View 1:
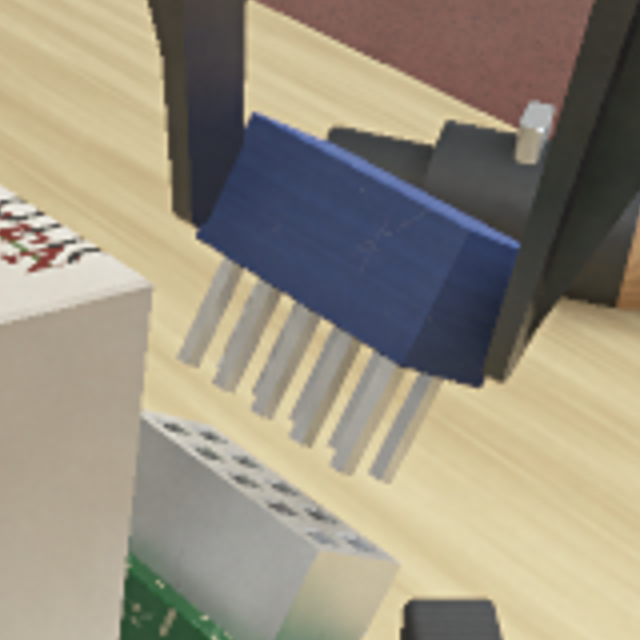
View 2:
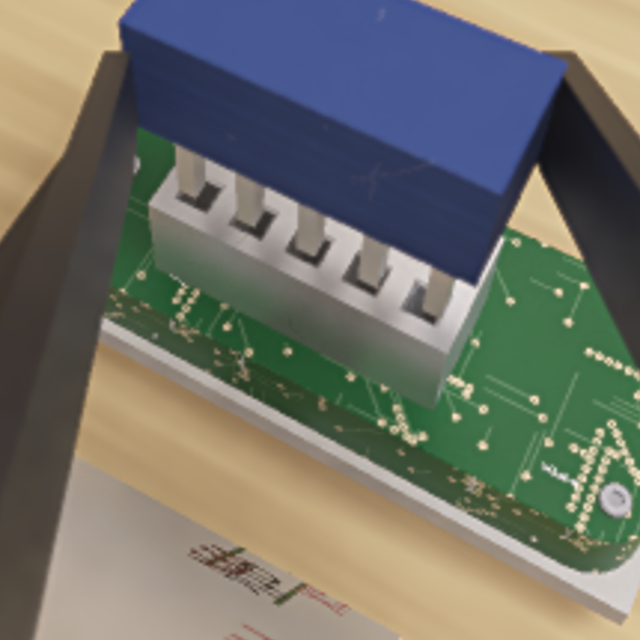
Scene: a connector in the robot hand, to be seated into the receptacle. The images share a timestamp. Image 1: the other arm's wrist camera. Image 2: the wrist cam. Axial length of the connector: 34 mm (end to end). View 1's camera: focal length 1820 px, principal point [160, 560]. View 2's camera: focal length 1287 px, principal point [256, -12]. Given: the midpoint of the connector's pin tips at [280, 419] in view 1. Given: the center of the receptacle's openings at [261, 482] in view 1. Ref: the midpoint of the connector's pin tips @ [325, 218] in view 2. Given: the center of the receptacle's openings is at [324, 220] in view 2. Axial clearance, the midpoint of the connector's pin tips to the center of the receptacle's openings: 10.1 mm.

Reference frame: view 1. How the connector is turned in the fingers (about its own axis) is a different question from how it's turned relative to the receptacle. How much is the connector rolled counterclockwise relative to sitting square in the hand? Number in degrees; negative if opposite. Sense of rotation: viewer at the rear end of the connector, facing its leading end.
-29
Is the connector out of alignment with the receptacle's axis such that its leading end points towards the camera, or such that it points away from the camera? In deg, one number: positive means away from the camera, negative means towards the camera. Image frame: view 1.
0
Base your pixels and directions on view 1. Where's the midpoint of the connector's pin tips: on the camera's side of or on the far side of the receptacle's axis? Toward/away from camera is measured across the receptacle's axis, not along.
camera's side
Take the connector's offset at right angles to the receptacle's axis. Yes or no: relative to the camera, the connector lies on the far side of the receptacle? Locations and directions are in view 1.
No
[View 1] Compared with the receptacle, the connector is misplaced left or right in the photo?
Left
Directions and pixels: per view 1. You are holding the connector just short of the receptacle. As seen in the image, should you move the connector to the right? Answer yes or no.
Yes
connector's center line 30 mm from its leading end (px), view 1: [381, 212]
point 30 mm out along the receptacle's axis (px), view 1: [358, 284]
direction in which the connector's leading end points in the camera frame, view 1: [-0.41, 0.86, 0.28]
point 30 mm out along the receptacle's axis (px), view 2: [335, 79]
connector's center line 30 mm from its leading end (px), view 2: [337, 65]
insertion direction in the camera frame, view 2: [0.00, 0.65, 0.76]
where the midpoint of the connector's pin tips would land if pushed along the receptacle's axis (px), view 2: [322, 260]
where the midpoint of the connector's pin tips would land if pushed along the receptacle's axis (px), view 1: [247, 485]
